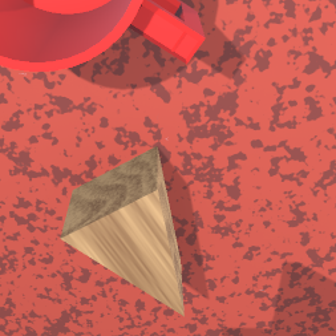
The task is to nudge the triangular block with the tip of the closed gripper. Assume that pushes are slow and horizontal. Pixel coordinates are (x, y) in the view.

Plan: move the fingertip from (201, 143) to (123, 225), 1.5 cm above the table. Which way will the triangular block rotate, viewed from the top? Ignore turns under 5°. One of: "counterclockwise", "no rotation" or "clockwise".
counterclockwise
